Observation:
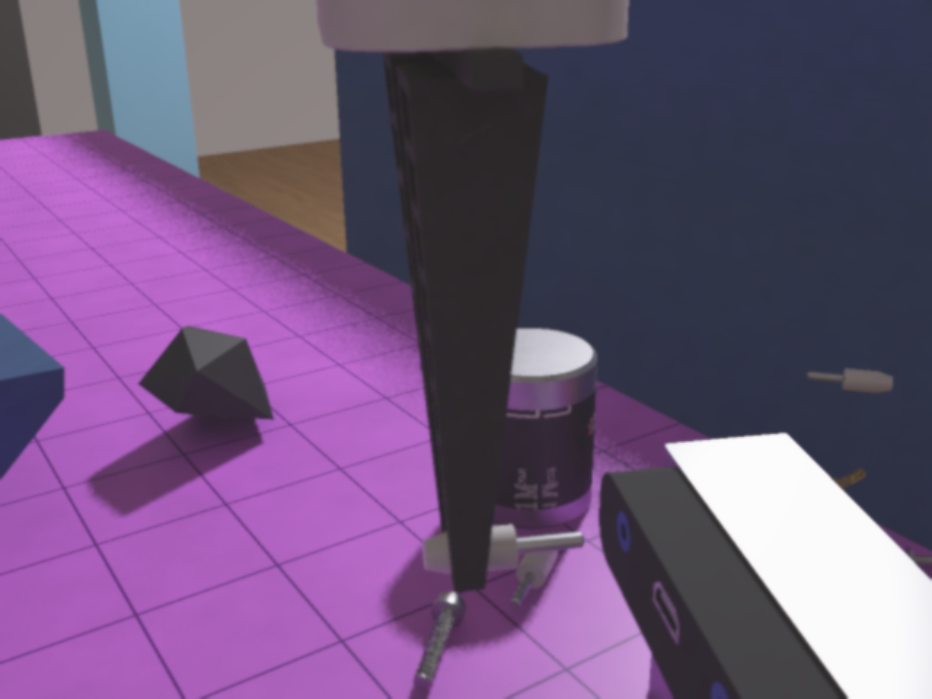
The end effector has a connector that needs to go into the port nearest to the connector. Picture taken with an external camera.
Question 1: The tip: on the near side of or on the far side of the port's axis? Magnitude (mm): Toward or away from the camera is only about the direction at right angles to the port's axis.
4 mm to the near side
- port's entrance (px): (623, 531)
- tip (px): (582, 539)
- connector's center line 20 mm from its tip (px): (506, 547)
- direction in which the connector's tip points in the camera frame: [0.99, -0.07, 0.13]
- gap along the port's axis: 12 mm
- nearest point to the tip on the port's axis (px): (579, 535)
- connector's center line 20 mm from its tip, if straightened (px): (506, 547)
